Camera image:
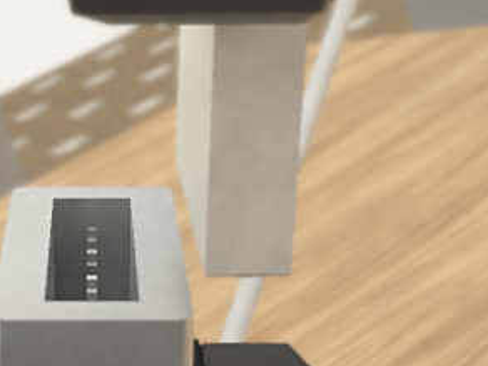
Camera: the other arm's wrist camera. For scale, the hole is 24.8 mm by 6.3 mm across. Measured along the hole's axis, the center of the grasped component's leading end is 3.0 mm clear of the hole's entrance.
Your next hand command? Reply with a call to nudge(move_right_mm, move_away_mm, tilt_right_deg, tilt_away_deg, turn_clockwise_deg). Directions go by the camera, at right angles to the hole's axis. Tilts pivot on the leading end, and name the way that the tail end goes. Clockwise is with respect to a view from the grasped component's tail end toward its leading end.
nudge(-9.7, 2.3, 0, 3, 1)
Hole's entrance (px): (91, 244)
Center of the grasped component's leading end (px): (227, 214)
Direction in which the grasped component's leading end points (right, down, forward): [0.00, 0.89, 0.46]
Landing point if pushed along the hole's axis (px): (225, 256)
